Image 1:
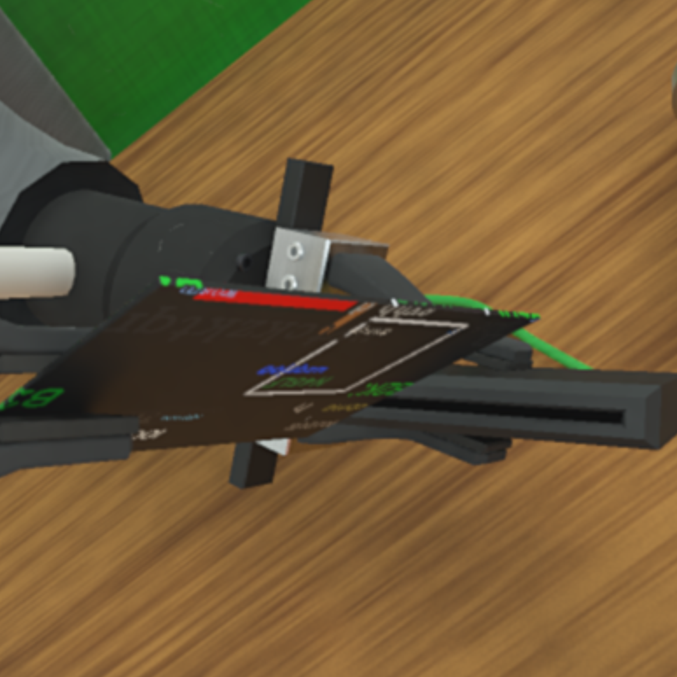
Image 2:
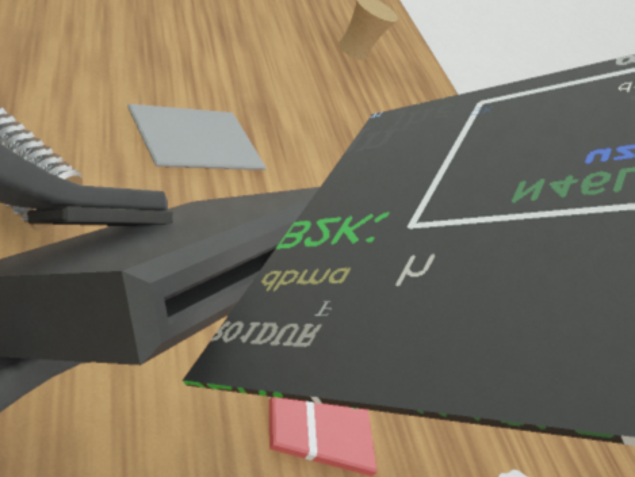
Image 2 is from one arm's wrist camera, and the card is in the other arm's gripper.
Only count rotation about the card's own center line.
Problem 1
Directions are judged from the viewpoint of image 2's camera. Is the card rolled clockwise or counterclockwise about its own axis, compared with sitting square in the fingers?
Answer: Counterclockwise
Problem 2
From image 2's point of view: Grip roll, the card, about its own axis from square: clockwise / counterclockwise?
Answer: Counterclockwise
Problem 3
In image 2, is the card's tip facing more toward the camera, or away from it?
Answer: Away
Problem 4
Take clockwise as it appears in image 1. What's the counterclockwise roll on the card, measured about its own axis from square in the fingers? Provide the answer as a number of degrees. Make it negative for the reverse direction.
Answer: +25
